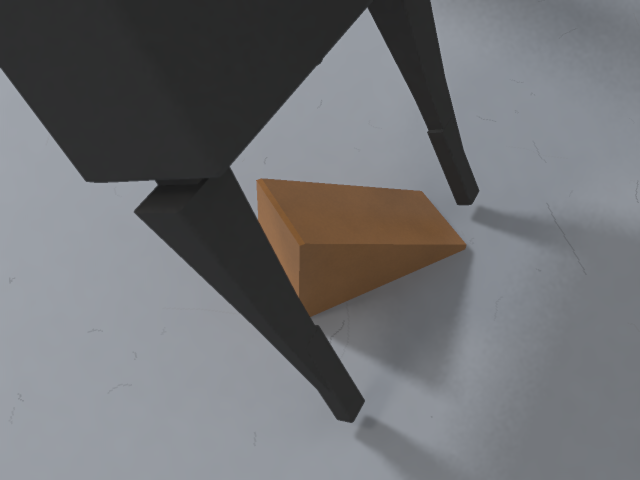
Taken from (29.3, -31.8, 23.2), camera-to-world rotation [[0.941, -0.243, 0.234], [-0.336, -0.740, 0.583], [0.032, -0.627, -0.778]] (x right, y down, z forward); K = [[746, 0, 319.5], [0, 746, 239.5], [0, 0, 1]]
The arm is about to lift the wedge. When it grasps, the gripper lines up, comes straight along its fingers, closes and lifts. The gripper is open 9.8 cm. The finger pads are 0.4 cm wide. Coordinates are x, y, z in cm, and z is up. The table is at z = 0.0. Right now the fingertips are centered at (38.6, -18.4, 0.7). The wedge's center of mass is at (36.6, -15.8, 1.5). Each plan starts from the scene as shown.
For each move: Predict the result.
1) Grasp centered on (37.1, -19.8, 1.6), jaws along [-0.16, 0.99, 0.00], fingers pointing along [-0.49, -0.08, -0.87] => A finger hits the wedge on the way in.
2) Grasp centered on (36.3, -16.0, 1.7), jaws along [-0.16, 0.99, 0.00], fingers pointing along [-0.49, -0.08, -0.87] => It's held firmly, and lifts cleanly.
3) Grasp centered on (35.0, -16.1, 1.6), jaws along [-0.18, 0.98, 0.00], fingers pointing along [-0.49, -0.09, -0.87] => It's held firmly, and lifts cleanly.
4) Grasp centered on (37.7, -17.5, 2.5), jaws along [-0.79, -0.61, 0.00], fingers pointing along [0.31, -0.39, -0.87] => It slips out as the fingers close.
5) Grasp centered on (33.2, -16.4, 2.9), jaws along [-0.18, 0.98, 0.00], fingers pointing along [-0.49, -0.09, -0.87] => It's held firmly, and lifts cleanly.
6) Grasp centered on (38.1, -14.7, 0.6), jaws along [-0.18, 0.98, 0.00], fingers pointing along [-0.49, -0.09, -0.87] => It's held firmly, and lifts cleanly.
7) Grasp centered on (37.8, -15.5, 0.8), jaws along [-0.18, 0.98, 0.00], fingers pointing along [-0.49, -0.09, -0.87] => It's held firmly, and lifts cleanly.
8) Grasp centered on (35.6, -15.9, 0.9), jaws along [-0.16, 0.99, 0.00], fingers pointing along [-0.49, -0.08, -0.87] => It's held firmly, and lifts cleanly.
